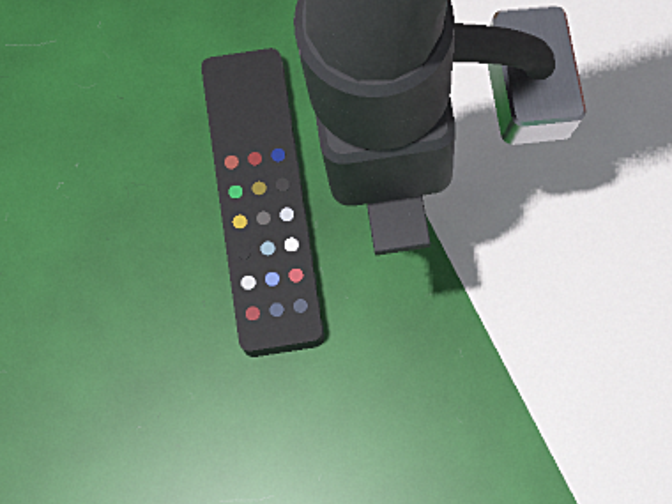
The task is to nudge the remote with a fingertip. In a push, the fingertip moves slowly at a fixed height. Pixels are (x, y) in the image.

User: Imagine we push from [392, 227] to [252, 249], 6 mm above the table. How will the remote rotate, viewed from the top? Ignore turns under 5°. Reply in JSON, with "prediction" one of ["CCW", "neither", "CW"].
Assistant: {"prediction": "CW"}
